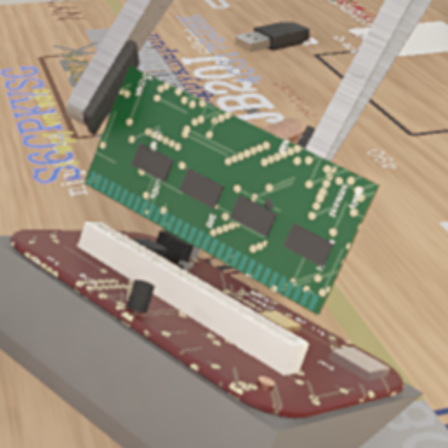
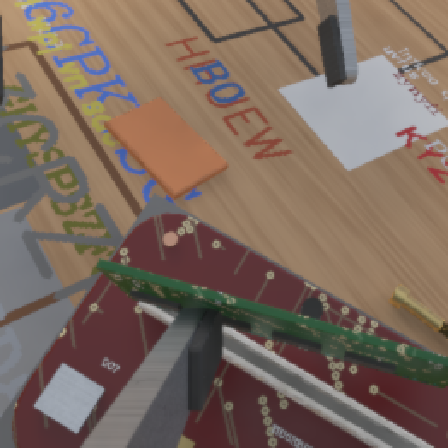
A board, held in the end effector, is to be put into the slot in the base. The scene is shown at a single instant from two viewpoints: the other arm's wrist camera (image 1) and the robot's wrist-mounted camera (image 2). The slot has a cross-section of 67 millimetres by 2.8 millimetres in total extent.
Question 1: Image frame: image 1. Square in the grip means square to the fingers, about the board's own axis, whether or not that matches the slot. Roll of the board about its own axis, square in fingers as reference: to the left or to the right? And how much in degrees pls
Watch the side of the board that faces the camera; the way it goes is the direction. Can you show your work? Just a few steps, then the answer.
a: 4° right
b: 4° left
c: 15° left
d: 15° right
Across its leading end, its midline runs from [88, 185] to [313, 312]
Square in the fingers, that would run from [72, 187] to [322, 305]
So it's rolled about 15° to the left
So: c
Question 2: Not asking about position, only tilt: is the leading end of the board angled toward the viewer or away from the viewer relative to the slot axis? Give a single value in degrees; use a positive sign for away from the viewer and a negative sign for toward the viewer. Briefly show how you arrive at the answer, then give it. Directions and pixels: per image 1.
If it were straight, the board would be seen about 76° from end-on
It's seen about 75° from end-on
Its back end leans 76 - 75 = 1° toward the viewer, so its leading end points away from the viewer
So: 1
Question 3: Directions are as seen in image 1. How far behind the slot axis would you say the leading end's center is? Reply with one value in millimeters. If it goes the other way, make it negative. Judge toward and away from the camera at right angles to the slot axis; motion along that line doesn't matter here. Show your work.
Leading end at [193, 245], slot at [187, 276]
Gap along the axis ≈ 9.1 mm
Pushed straight in, it lands at [181, 282]
Its miss has a component of 7.0 px toward the viewer
Scale that way ≈ 1.23 px/mm
Offset = 7.0 / 1.23 = 5.7 mm
So: -5.7
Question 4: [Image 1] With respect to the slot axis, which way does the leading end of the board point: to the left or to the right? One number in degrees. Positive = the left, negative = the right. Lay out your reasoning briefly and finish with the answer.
Leading end at [193, 245]
30 mm back along its center line: [245, 123]
If it were straight, that would be at [234, 119]
The difference has a component of 11.1 px to the right
At about 4.57 px/mm, that's 11.1 / 4.57 = 2.4 mm
Its back end leans asin(2.4 / 30) = 5° that way, so its leading end points to the left
So: 5
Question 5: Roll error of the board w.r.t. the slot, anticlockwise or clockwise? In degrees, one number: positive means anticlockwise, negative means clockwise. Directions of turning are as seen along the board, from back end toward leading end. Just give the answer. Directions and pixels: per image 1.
13
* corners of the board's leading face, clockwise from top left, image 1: [86, 185], [90, 185], [314, 312], [312, 313]
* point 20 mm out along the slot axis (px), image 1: [212, 196]
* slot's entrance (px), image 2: [283, 374]
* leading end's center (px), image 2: [285, 339]
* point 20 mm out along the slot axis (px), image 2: [289, 364]
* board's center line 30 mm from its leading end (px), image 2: [280, 314]
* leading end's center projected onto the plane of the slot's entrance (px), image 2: [282, 345]
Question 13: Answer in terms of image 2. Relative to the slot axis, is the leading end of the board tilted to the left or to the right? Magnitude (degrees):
right, 5°
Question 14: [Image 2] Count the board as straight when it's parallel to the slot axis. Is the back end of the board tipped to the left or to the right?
left
